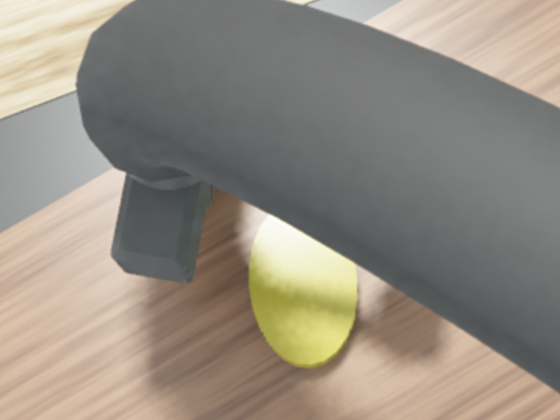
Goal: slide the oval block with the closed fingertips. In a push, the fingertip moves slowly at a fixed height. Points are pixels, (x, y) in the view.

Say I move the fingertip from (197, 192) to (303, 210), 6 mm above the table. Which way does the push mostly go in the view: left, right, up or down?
right

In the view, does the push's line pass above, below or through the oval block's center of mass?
Above it

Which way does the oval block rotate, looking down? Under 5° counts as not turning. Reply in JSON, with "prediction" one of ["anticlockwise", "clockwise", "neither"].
{"prediction": "clockwise"}
